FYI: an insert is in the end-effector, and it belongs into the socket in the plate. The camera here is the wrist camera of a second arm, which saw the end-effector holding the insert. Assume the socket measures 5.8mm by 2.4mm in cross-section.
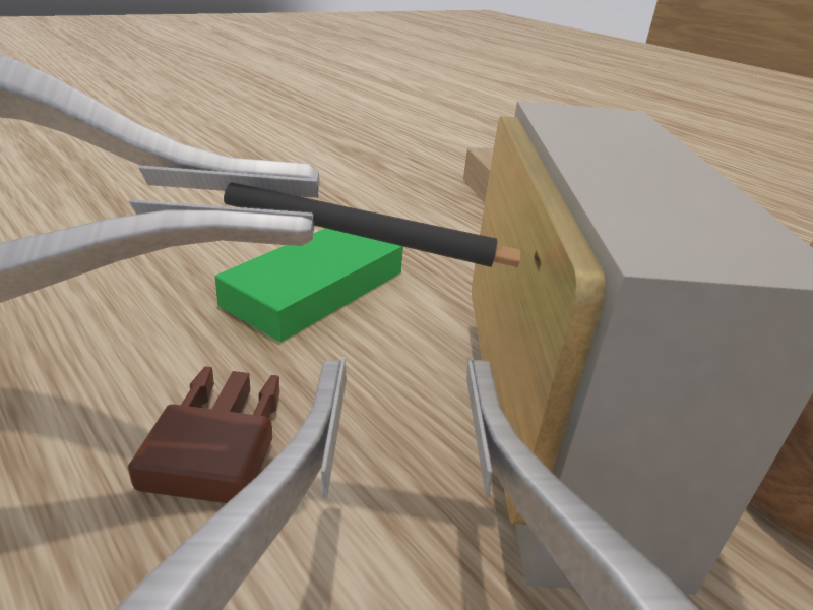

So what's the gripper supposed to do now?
Swing the insert's back end 8° toward the bottom of the picture and 5° nearer to the camera, pivoting on its tip. Turn it 3° anticlockwise, as seen from its back end. Shift the insert 1.6 mm nearer to the camera. Then guide it straight in.
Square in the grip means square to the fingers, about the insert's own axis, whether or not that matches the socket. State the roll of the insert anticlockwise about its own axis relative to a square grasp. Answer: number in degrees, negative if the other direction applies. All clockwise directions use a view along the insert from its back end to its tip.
31
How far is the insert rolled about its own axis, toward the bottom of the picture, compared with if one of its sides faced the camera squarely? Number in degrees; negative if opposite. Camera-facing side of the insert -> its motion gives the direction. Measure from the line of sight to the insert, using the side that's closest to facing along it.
28
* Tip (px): (519, 258)
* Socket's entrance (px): (537, 261)
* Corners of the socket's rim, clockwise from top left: (535, 249), (541, 262), (538, 273), (533, 259)
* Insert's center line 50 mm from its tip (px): (278, 204)
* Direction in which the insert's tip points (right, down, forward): [0.97, 0.22, -0.03]
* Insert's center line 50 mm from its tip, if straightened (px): (268, 240)
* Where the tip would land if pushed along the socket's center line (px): (535, 259)
